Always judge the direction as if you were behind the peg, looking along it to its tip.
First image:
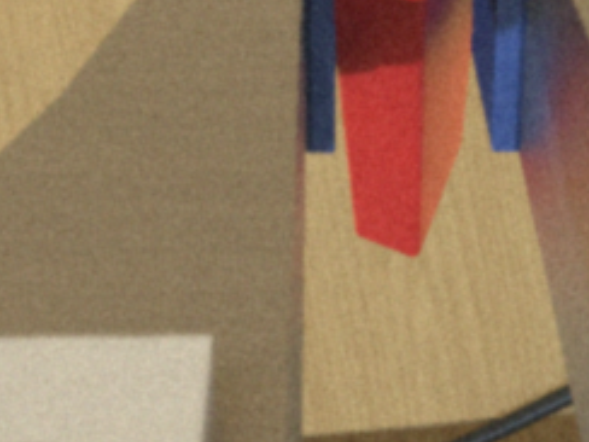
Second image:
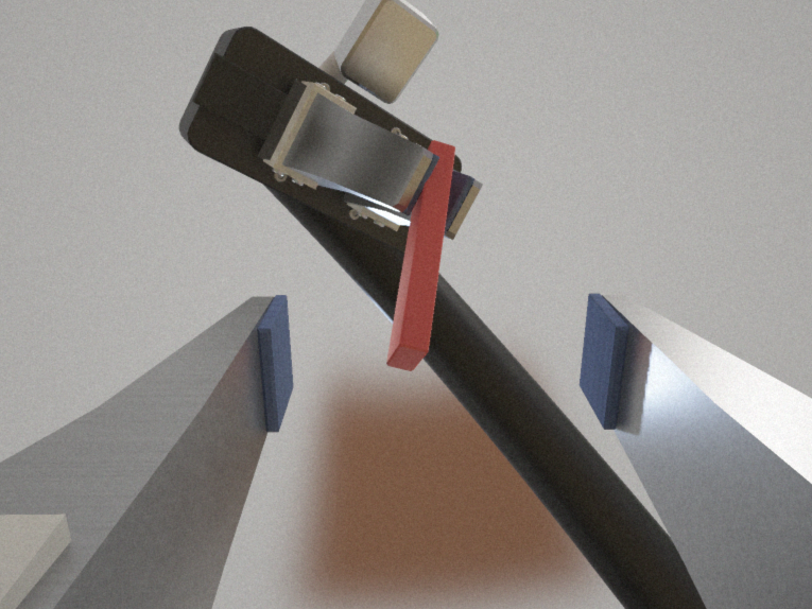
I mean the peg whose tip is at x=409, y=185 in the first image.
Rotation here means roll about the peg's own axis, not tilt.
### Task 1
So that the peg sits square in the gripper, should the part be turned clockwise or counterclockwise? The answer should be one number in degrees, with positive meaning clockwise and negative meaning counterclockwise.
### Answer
-22.9
